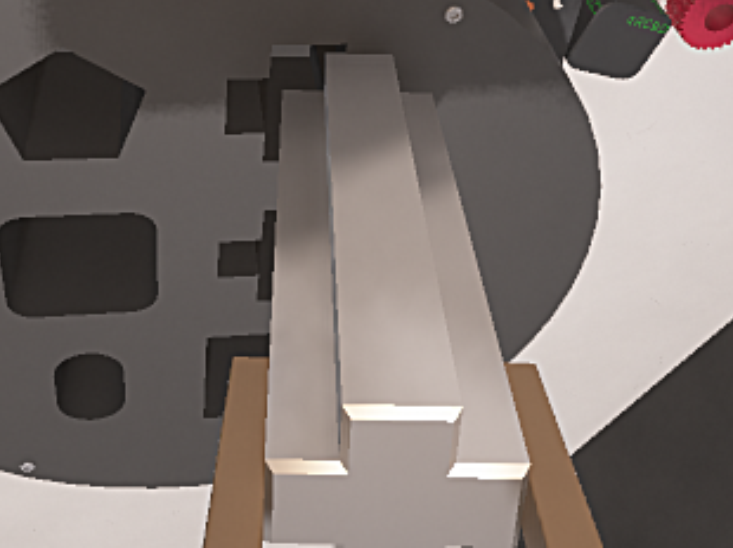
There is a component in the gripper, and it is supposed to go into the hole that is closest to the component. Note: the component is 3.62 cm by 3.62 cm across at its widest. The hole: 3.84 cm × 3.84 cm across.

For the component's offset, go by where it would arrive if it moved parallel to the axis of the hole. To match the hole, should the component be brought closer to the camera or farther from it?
Closer
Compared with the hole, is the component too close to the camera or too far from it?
Too far
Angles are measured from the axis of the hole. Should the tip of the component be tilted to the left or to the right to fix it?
The tip should be tilted to the left.
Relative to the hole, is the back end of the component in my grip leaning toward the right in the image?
No
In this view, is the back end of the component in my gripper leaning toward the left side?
Yes
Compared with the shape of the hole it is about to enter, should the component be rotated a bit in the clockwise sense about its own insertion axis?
Yes
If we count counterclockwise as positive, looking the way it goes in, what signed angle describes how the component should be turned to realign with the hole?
-3°
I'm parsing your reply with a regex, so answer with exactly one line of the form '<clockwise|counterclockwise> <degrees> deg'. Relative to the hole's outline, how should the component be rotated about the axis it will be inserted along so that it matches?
clockwise 3 deg
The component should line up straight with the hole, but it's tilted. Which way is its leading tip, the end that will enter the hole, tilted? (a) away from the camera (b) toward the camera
a
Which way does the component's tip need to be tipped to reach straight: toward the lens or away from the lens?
Toward the lens, by 14°.
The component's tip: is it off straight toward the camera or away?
Away, by 14°.
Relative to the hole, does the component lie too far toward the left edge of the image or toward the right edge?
It lies too far toward the right edge.
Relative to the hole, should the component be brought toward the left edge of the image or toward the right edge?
It should be brought toward the left edge.
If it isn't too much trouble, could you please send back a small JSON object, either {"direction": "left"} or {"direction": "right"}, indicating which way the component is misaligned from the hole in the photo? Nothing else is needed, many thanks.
{"direction": "right"}
